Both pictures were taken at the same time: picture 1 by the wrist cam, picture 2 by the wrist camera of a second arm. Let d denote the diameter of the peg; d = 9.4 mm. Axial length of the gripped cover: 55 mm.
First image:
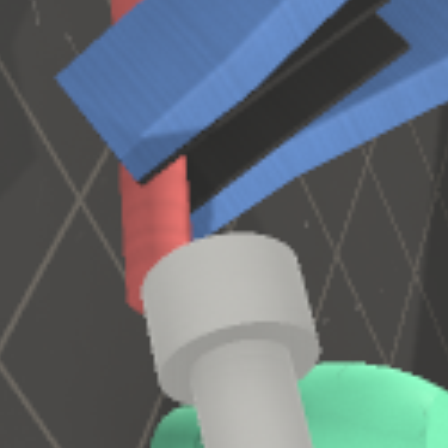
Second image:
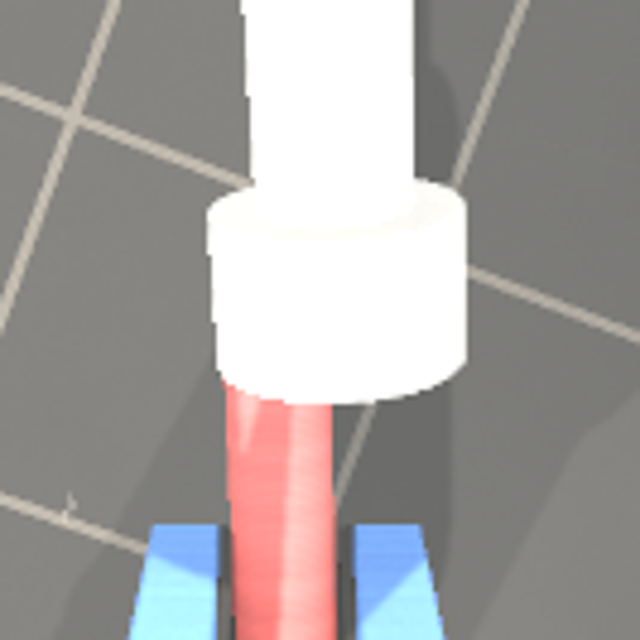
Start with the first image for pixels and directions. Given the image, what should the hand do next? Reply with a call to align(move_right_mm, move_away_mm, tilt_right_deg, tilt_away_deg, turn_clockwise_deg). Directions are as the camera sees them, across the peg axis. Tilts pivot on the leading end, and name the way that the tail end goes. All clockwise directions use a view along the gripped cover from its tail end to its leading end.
align(-7.7, 8.6, -6, 1, 0)
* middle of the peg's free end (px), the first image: (163, 309)
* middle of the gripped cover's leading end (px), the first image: (219, 278)
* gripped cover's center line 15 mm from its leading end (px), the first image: (243, 380)
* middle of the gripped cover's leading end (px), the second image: (341, 360)
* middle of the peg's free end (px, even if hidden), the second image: (276, 349)
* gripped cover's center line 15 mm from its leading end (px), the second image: (334, 180)
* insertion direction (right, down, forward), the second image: [0.03, 0.95, 0.30]
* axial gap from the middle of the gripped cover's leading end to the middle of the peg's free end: 1.2 mm
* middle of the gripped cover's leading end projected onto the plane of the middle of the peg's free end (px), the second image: (341, 374)
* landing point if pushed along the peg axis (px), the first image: (218, 270)
